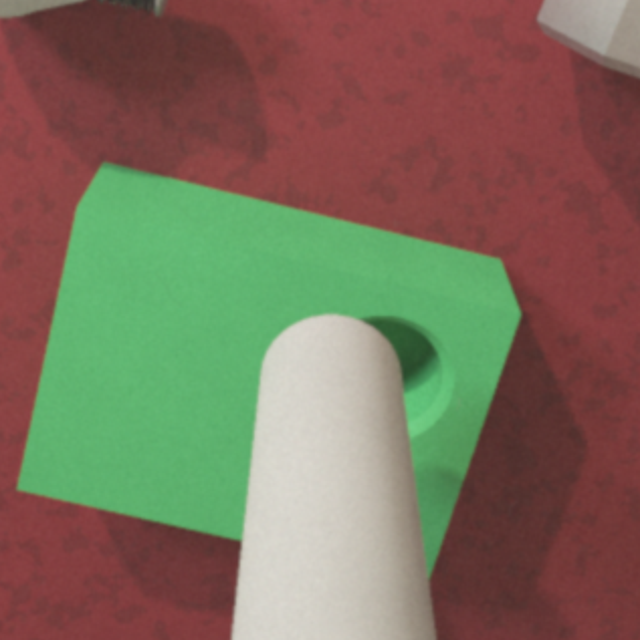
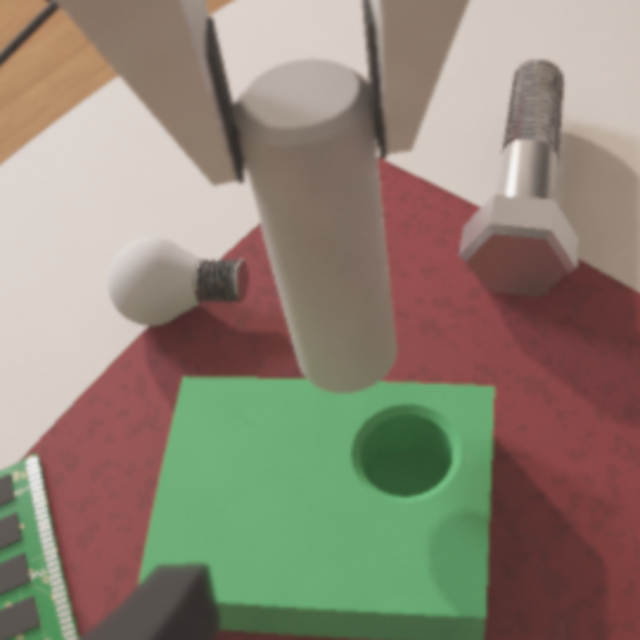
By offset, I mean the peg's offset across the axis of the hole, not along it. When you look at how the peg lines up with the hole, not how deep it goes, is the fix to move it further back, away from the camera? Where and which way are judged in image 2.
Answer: No
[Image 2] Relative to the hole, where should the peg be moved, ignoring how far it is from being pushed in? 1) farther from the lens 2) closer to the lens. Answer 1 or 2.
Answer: 2
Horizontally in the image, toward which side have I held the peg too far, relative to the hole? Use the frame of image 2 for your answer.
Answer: The left.
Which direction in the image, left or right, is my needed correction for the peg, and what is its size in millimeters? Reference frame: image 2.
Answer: Right, 10.1 mm
